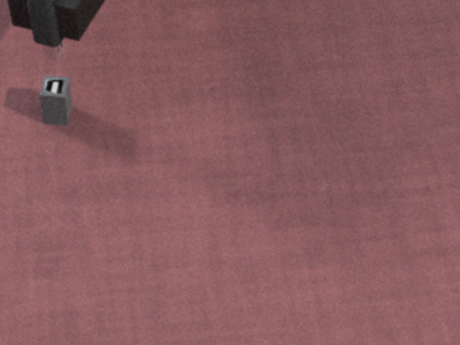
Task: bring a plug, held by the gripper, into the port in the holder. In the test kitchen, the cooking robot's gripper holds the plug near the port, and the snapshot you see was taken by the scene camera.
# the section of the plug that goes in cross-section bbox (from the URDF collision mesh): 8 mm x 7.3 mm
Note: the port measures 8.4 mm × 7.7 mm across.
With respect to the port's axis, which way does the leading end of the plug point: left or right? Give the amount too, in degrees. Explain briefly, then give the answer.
Leading end at (54, 54)
30 mm back along its center line: (46, 6)
If it were straight, that would be at (48, 6)
The difference has a component of 2.6 px left
At about 2.29 px/mm, that's 2.6 / 2.29 = 1.1 mm
Its tail end leans asin(1.1 / 30) = 2° that way, so its leading end points right
=> 2 degrees right
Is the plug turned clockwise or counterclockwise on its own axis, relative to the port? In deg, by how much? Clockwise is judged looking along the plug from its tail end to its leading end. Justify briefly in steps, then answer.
Across its leading end, its midline runs from (46, 52) to (61, 56)
Matched to the port, that would run from (46, 54) to (62, 55)
So it's rolled about 14° clockwise
=> 14 degrees clockwise
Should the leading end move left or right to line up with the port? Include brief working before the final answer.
Leading end at (54, 54), port at (54, 86)
Gap along the axis ≈ 16.6 mm
Pushed straight in, it lands at (57, 79)
Its miss has a component of 3.2 px right
Scale that way ≈ 2.16 px/mm
Offset = 3.2 / 2.16 = 1.5 mm
=> left
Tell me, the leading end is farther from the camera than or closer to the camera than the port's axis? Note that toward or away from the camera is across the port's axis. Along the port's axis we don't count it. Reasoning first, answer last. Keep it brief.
Leading end at (54, 54), port at (54, 86)
Gap along the axis ≈ 16.6 mm
Pushed straight in, it lands at (57, 79)
Its miss has a component of 6.1 px farther from the camera
Scale that way ≈ 1.58 px/mm
Offset = 6.1 / 1.58 = 3.9 mm
=> farther
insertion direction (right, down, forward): [0.00, 0.60, 0.80]
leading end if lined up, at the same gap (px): (51, 61)
